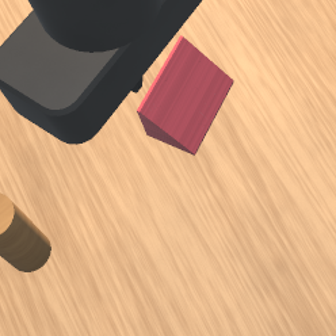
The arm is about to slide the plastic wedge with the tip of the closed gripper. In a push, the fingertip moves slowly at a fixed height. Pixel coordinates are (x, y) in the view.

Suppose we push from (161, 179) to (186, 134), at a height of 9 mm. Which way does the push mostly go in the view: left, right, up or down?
up

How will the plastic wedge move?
It slides, and turns counterclockwise by about 10° (seen from above).
